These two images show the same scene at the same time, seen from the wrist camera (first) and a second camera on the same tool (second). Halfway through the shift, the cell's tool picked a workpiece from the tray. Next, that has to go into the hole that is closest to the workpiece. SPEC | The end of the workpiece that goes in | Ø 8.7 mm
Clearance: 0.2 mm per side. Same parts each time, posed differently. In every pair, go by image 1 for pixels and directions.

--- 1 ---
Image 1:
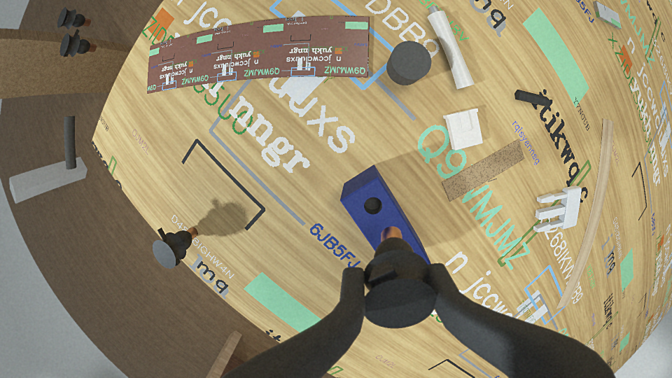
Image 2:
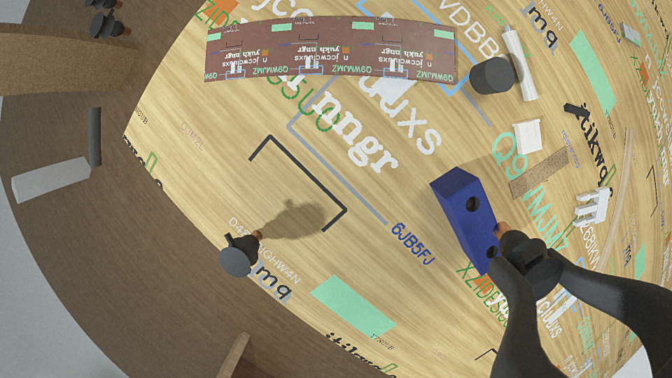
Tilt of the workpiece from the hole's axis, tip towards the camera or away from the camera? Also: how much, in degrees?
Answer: 6° towards
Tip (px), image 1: [391, 234]

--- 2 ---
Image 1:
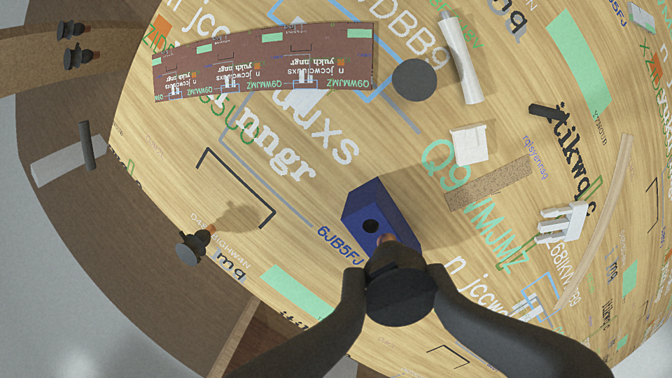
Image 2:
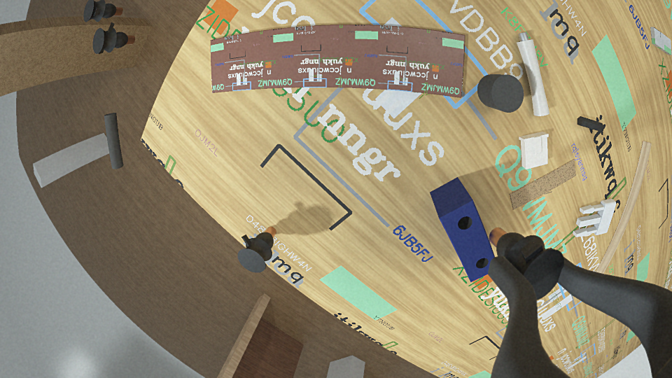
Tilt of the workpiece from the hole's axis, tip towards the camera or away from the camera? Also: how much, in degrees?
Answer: 11° away
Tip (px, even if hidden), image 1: [387, 241]
